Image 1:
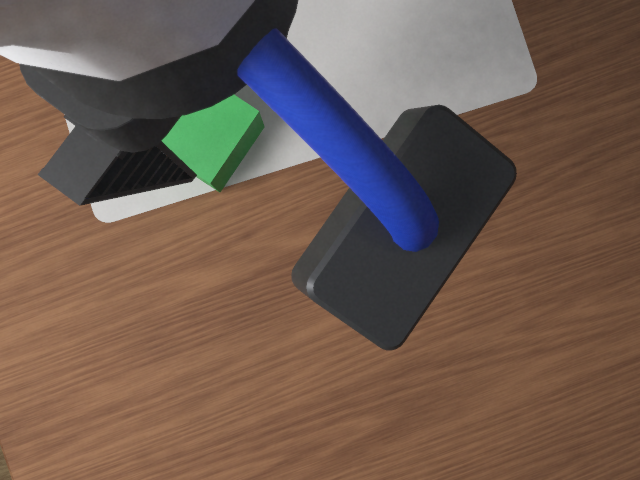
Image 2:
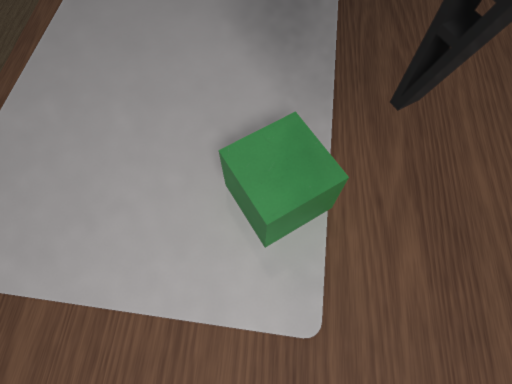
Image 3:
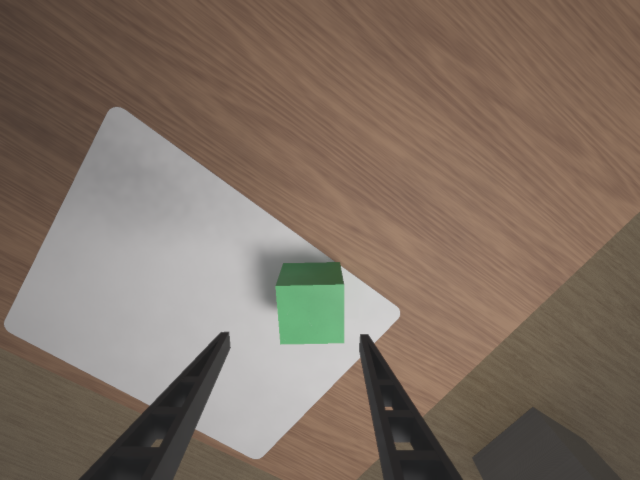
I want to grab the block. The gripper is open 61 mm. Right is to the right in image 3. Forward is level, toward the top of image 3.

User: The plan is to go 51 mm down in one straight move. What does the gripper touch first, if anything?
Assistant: Nothing
